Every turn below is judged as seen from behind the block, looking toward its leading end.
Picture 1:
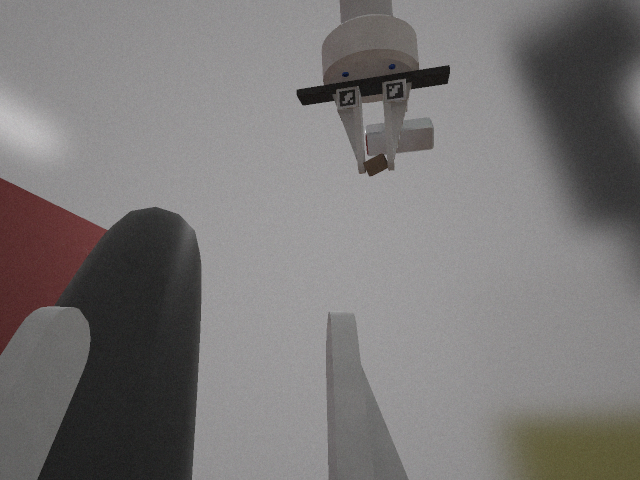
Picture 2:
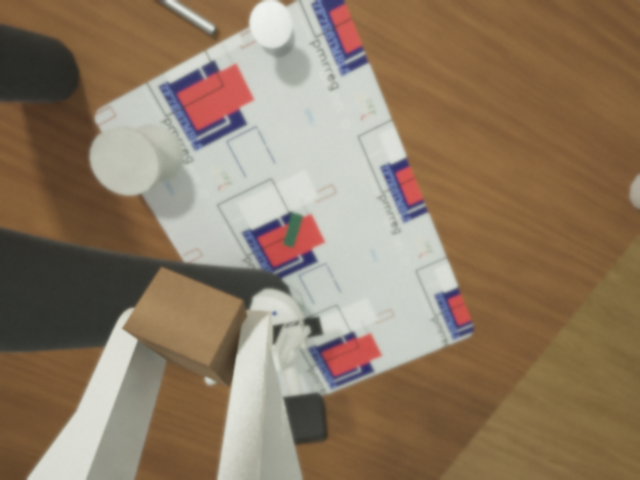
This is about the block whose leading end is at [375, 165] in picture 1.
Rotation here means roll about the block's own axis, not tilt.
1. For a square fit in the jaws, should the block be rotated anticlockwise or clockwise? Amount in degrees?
21 degrees anticlockwise
